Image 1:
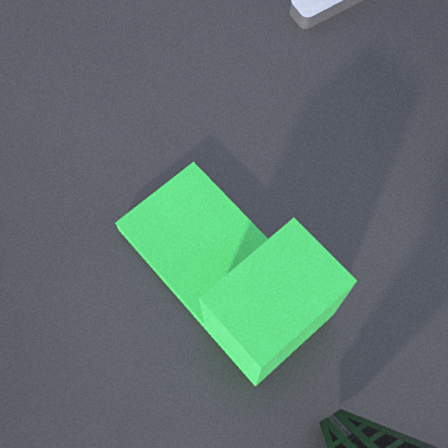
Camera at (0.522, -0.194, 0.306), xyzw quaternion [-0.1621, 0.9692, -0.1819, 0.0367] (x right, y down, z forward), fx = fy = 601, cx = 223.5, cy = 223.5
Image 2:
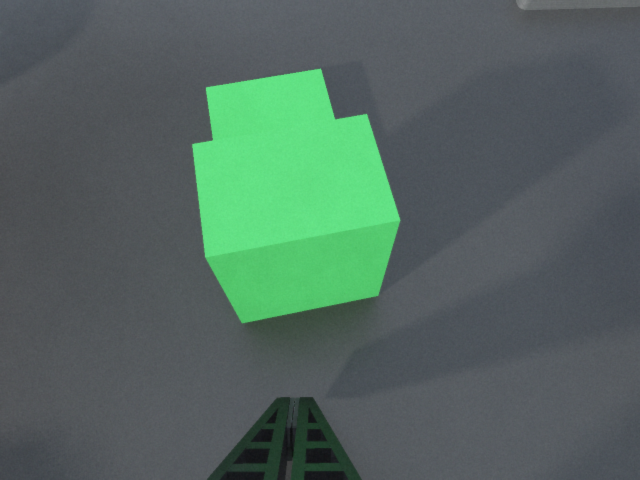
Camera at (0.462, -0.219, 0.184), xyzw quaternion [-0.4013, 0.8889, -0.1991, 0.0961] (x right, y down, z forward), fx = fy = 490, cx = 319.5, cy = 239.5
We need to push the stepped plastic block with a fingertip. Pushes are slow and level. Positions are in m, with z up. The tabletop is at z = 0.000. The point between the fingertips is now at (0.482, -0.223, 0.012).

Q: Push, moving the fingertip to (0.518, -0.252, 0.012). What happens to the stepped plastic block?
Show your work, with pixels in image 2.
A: The push goes from (295, 412) to (294, 283).
In image 2, it goes mostly up.
The center of mass is at (291, 205). Projected to the push's height, it's at (293, 222).
The push's line passes through the center of mass.
Pushing up, through the center of mass, slides it with almost no turn.
Answer: It slides along with almost no turn.
